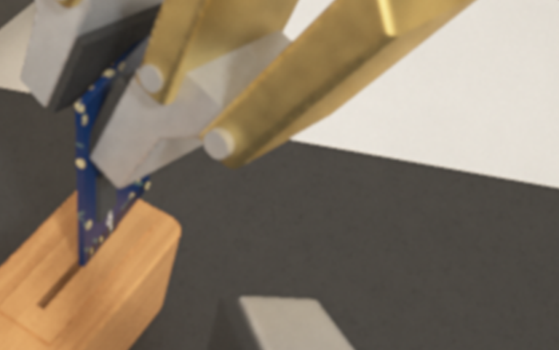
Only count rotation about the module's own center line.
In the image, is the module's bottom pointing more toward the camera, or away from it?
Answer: Away
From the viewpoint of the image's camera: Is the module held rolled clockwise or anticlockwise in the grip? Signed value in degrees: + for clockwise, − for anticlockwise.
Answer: -18
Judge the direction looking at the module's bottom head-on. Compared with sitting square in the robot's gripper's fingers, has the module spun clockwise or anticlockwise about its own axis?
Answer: Clockwise
